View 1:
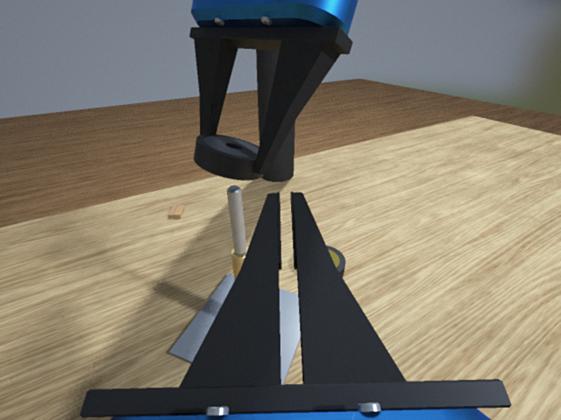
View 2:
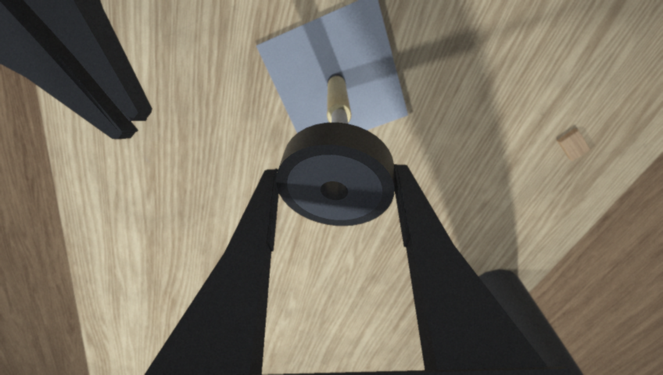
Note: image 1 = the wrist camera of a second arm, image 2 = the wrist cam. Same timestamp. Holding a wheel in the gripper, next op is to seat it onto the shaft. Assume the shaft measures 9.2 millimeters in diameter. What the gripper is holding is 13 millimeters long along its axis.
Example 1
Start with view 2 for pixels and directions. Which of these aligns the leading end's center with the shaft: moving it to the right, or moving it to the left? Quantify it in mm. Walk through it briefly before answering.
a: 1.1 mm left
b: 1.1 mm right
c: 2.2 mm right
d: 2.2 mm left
Leading end at (338, 166), shaft at (342, 155)
Gap along the axis ≈ 16.4 mm
Pushed straight on, it lands at (337, 149)
Its miss has a component of 5.0 px to the left
Scale that way ≈ 2.32 px/mm
Offset = 5.0 / 2.32 = 2.2 mm
=> c
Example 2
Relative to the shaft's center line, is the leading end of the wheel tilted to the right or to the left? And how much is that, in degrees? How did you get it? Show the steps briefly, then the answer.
Leading end at (338, 166)
10 mm back along its center line: (335, 185)
If it were straight, that would be at (338, 179)
The difference has a component of 4.1 px to the left
At about 2.79 px/mm, that's 4.1 / 2.79 = 1.5 mm
Its rear end leans asin(1.5 / 10) = 9° that way, so its leading end points to the right
=> Right, 9°
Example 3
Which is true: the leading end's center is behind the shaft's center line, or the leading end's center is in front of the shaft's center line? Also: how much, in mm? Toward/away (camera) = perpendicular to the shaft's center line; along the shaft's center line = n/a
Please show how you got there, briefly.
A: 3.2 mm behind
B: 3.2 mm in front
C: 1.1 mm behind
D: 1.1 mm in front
View 2: leading end at (338, 166), shaft at (342, 155)
View 1: leading end at (229, 166), shaft at (233, 187)
Let g be the gap along the axis, d the offset away from view 2's camera, and s the offset to the right in view 2
s ≈ -2.1 mm
In view 2 it looks 4.1 mm out along the axis: 0.43 g + 0.9 d + 0.02 s = 4.1
In view 1 it looks 12.8 mm out along the axis: 0.89 g + 0.3 d + 0.35 s = 12.8
Solving: g = 16.3 mm, d = -3.2 mm
=> B
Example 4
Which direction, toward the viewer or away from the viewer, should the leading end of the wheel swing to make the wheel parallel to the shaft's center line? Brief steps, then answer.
If it were straight, the wheel would be seen about 28° from end-on
It's seen about 44° from end-on
Its rear end leans 44 - 28 = 16° away from the viewer, so its leading end points toward the viewer
=> Away
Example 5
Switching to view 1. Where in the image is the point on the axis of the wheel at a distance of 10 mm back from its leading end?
(232, 150)
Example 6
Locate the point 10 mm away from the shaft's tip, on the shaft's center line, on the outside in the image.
(232, 173)
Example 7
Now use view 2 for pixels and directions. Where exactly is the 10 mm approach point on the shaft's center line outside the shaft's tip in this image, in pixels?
(343, 166)
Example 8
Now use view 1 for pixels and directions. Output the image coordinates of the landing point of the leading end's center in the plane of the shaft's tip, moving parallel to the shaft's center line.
(232, 190)
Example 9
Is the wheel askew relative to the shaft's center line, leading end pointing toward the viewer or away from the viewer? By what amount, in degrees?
Toward, 4°
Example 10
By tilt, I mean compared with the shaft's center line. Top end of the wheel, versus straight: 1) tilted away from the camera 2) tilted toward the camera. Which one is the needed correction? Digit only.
2
